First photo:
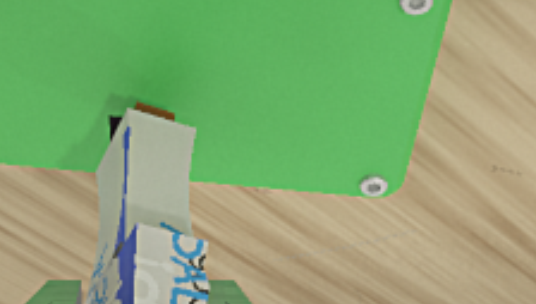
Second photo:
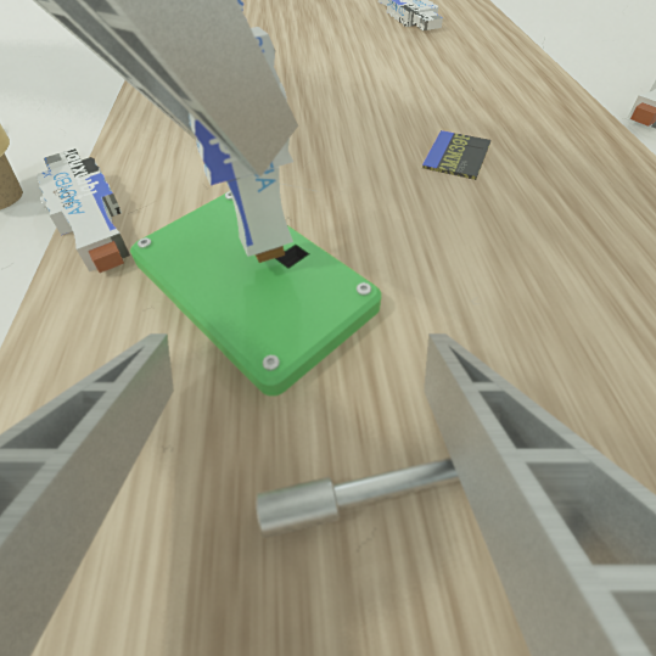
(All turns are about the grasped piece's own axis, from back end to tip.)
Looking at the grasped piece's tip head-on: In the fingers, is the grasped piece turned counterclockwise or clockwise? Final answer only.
Counterclockwise
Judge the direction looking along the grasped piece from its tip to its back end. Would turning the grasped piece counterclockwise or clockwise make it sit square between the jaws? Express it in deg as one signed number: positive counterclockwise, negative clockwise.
-22.4
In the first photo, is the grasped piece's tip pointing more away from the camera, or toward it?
Away
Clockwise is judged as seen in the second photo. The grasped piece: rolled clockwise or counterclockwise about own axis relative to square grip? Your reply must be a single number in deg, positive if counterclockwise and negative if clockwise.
-22.4
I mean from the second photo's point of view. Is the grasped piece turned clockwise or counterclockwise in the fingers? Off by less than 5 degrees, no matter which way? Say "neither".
Clockwise
